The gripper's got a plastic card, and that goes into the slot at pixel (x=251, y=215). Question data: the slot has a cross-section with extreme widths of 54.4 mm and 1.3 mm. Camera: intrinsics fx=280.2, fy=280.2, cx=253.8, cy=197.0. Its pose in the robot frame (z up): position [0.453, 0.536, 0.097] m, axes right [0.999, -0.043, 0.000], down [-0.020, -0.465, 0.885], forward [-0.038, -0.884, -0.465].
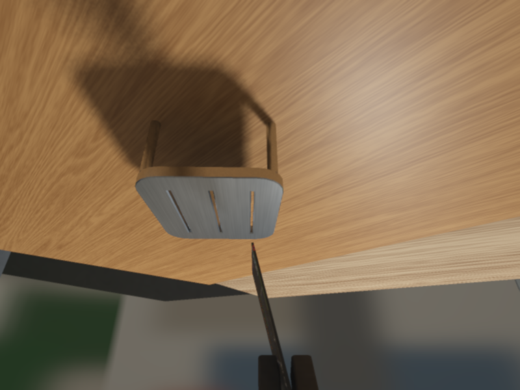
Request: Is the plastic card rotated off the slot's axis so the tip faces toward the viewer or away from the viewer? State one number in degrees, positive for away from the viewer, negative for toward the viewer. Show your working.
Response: If it were straight, the plastic card would be seen about 75° from end-on
It's seen about 76° from end-on
Its rear end leans 76 - 75 = 1° away from the viewer, so its tip points toward the viewer
So: -1

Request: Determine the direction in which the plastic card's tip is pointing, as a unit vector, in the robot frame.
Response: [-0.24, 0.02, -0.97]

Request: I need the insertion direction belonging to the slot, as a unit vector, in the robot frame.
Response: [0.00, 0.00, -1.00]

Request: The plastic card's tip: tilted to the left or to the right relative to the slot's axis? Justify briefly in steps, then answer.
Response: Tip at (252, 260)
50 mm back along its center line: (282, 380)
If it were straight, that would be at (252, 385)
The difference has a component of 30.8 px to the right
At about 2.52 px/mm, that's 30.8 / 2.52 = 12.2 mm
Its rear end leans asin(12.2 / 50) = 14° that way, so its tip points to the left
So: Left

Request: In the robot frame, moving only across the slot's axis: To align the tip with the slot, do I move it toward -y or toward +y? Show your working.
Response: Move to the right ≈ -0.4 mm, along [1.00, -0.05, 0.00]
Move away from the viewer ≈ 8.5 mm, along [-0.05, -1.00, 0.00]
y: -0.4 × -0.05 + 8.5 × -1.0 = -8.5 mm
So: -y

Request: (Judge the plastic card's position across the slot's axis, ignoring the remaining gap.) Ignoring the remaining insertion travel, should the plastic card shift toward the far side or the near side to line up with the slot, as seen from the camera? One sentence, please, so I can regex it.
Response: It should shift toward the far side.

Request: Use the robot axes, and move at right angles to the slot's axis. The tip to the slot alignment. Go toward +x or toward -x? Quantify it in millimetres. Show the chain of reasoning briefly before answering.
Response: Move to the right ≈ -0.4 mm, along [1.00, -0.05, 0.00]
Move away from the viewer ≈ 8.5 mm, along [-0.05, -1.00, 0.00]
x: -0.4 × 1.0 + 8.5 × -0.05 = -0.8 mm
So: 0.8 mm -x

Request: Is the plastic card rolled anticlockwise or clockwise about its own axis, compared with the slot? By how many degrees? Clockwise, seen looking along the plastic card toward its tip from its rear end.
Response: 1 deg anticlockwise

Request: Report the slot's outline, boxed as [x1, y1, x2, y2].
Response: [250, 192, 254, 232]

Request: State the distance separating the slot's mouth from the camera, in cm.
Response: 15.4 cm

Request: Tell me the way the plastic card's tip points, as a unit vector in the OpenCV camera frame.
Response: [-0.24, -0.86, 0.44]

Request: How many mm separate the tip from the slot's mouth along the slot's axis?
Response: 26.9 mm

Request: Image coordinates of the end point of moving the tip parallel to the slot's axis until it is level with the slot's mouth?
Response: (252, 209)

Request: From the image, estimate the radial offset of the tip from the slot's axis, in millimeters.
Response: 8.5
